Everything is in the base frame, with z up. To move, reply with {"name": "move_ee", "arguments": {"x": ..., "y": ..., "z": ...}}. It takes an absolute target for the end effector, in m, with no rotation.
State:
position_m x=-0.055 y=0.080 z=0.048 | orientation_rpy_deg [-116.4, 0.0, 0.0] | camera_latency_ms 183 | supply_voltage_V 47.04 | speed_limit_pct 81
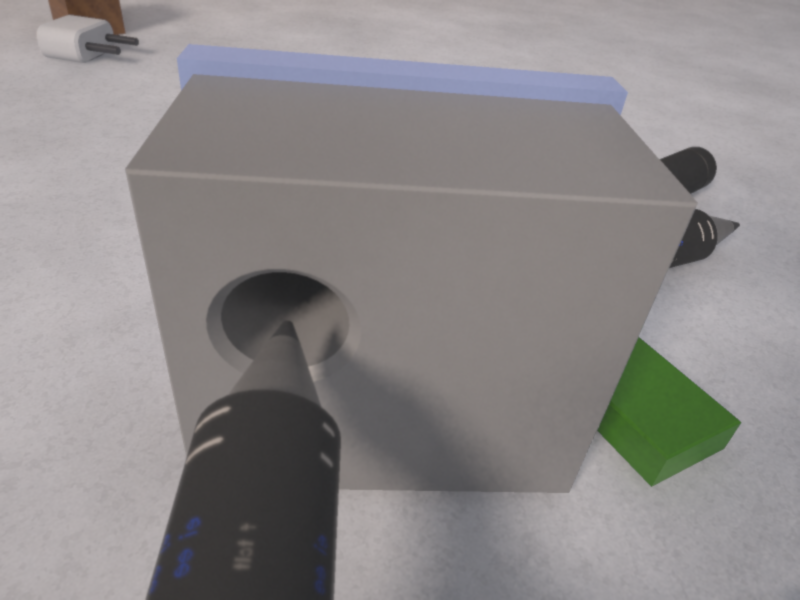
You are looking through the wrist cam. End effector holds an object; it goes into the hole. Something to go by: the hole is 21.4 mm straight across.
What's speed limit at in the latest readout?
81%
